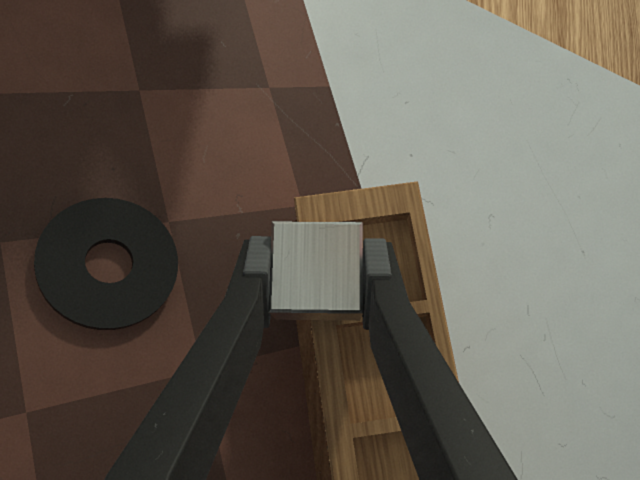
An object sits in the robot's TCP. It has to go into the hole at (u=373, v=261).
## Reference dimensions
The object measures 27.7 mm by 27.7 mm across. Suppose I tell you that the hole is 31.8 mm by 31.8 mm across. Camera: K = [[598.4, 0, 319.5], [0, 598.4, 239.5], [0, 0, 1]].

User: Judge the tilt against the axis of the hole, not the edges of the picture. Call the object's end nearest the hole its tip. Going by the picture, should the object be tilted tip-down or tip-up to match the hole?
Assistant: tip-down

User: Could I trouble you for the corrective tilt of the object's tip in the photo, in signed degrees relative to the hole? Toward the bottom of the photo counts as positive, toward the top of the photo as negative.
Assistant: +4.1°

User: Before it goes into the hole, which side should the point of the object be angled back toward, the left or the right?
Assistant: It should be angled back toward the left.

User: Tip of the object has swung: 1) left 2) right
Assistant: 2

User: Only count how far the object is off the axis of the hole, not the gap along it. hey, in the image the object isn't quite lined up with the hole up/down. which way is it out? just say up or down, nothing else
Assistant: down

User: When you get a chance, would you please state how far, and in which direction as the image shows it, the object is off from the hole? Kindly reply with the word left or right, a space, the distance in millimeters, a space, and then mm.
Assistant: left 19 mm

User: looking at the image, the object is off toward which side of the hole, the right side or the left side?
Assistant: the left side

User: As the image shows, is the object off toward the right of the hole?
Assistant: No

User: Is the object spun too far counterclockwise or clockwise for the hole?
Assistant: Clockwise
